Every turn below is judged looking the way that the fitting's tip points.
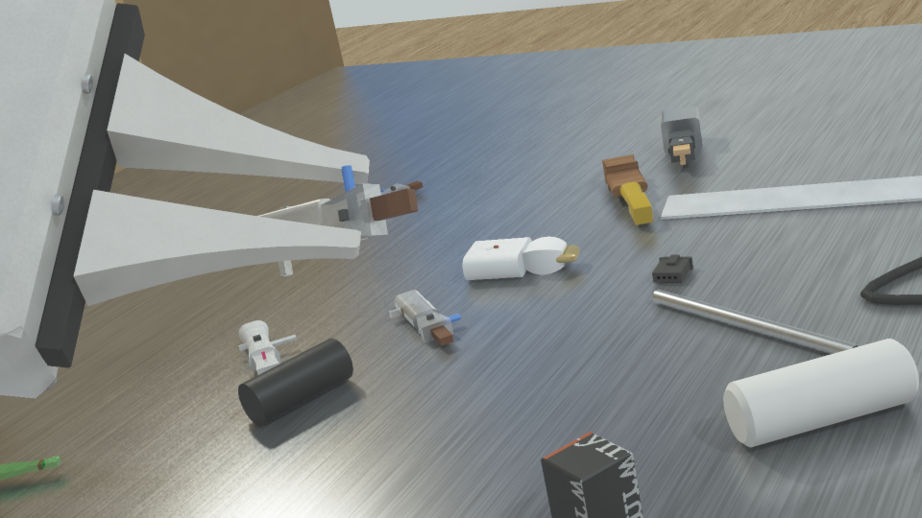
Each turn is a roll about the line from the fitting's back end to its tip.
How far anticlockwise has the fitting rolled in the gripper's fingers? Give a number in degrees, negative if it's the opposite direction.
-25
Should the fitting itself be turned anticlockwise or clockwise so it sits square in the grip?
anticlockwise
